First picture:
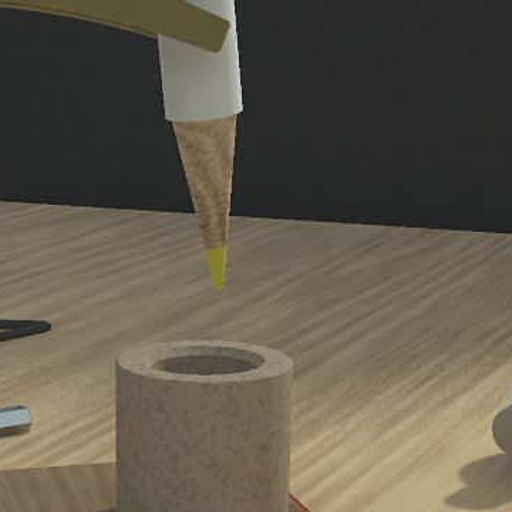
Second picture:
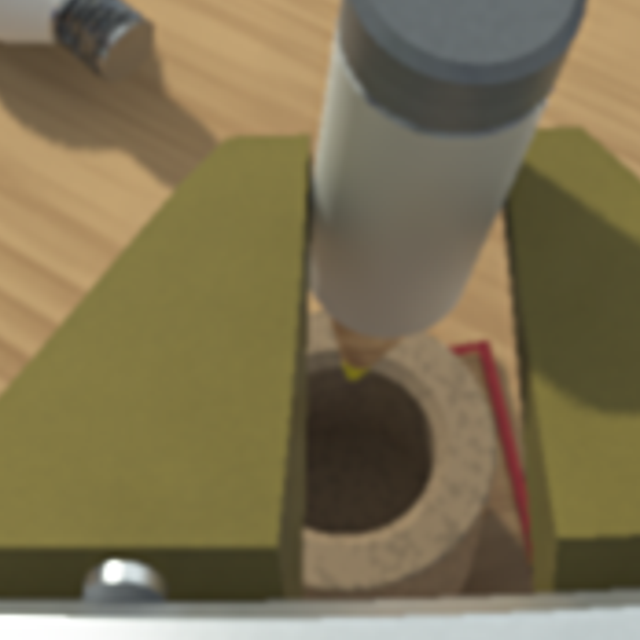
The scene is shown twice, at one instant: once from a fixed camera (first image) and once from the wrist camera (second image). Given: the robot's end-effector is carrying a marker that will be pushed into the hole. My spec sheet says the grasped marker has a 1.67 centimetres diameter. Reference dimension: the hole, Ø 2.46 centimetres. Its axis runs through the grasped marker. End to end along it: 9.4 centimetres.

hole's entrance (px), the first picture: (203, 359)
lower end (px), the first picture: (219, 288)
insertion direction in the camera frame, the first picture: [0.02, 0.96, 0.28]
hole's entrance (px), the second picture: (344, 444)
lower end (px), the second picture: (353, 373)
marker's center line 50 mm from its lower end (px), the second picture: (398, 219)
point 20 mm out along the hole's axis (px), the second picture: (343, 387)
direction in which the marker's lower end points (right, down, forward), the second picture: [-0.12, 0.42, 0.90]
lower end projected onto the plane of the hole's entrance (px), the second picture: (353, 422)
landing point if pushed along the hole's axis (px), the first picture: (218, 360)
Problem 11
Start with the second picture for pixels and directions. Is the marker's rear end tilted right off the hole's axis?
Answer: yes
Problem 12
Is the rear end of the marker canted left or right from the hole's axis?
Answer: right
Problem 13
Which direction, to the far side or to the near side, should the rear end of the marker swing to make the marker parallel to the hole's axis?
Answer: far side
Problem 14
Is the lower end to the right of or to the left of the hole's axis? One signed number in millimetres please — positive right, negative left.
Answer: 1.2
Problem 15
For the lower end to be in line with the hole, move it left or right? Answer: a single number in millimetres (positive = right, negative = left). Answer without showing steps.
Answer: -1.2
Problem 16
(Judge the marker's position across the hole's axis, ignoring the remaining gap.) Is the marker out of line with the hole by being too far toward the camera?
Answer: No
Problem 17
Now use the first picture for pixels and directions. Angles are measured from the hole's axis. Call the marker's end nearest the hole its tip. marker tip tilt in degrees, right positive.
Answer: 6
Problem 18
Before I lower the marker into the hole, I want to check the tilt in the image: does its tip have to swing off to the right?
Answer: No
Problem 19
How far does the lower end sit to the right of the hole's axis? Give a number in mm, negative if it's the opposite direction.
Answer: 3.3
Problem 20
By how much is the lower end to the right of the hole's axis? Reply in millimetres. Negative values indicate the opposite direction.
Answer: 3.3
